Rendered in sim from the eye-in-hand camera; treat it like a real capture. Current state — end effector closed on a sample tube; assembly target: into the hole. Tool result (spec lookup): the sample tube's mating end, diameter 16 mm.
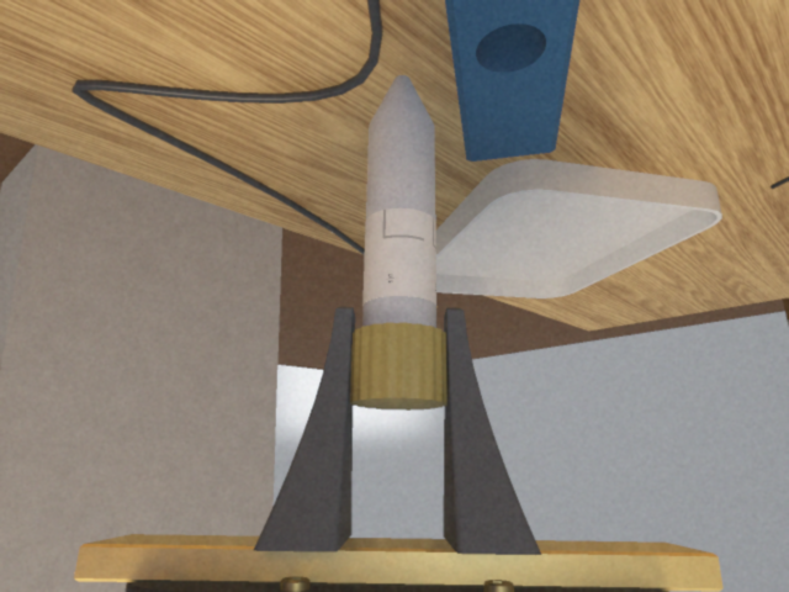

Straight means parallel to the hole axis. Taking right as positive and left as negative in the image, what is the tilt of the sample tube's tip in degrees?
1.8°
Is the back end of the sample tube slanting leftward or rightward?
It slants leftward.
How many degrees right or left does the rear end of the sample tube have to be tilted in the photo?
1.8° right.
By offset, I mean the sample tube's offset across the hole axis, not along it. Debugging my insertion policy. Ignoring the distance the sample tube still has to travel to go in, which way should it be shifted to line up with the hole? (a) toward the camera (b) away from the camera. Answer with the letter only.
a
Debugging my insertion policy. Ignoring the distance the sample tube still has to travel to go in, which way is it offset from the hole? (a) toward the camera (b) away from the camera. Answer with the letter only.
b
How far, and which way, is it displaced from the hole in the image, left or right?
26.7 mm left
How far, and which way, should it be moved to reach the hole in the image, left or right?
26.7 mm right
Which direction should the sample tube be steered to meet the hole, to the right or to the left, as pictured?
It should be steered to the right.
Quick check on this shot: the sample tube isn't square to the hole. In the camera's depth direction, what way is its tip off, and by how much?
Away from the camera, 2.8°
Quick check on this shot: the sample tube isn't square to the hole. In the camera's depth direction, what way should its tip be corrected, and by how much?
Toward the camera, 2.8°
